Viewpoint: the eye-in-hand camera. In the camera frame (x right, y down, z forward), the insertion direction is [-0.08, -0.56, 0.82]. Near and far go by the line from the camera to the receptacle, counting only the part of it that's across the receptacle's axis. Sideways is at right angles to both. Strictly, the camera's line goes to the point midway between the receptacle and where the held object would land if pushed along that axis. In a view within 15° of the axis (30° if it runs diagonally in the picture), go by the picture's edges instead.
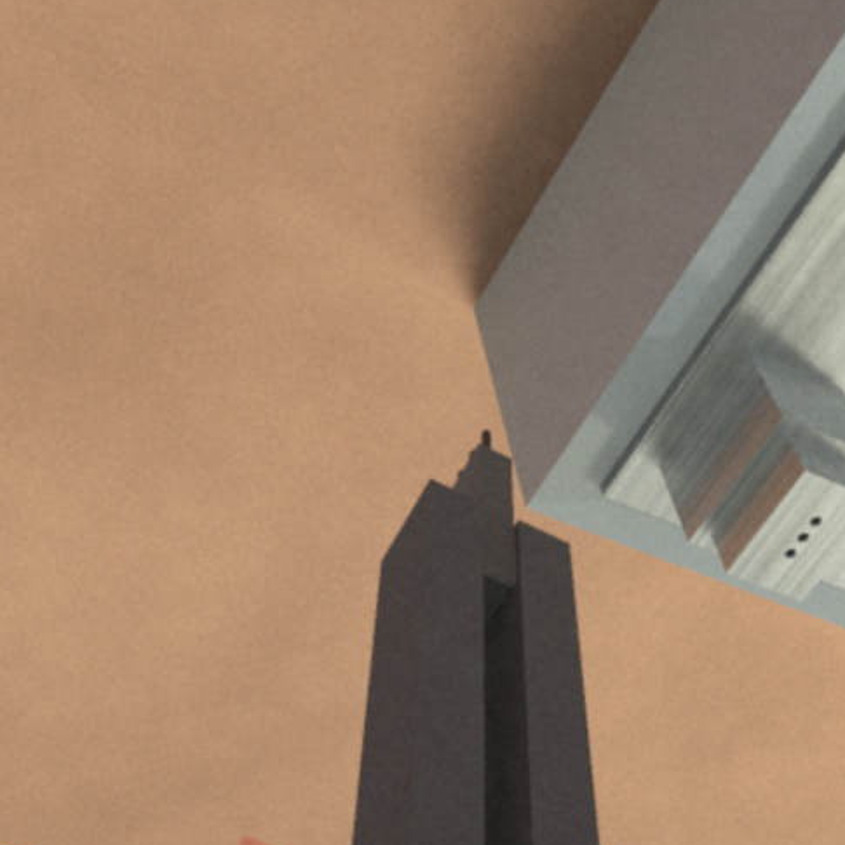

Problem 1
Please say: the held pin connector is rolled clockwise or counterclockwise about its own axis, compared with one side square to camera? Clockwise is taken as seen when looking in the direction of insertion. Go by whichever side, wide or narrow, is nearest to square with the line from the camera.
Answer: clockwise
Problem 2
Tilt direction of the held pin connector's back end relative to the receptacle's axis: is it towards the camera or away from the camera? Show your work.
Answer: Tip at [474, 454]
10 mm back along its center line: [473, 503]
If it were straight, that would be at [487, 513]
The difference has a component of 13.7 px towards the camera
At about 8.49 px/mm, that's 13.7 / 8.49 = 1.6 mm
Its back end leans asin(1.6 / 10) = 9° that way, so its tip points away from the camera
So: towards
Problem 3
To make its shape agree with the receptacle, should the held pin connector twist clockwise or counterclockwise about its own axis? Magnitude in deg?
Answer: 0 degrees
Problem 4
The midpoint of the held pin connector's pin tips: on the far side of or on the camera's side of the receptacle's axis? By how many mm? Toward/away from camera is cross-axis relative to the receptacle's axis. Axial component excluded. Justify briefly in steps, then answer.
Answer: Tip at [474, 454], receptacle at [803, 538]
Gap along the axis ≈ 13.4 mm
Pushed straight in, it lands at [457, 382]
Its miss has a component of 263.6 px towards the camera
Scale that way ≈ 7.11 px/mm
Offset = 263.6 / 7.11 = 37.1 mm
So: 37.1 mm to the camera's side
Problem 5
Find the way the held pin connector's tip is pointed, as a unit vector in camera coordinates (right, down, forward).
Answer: [0.06, -0.46, 0.89]
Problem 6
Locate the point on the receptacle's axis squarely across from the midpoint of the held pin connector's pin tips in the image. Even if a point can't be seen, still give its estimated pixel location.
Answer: [840, 612]
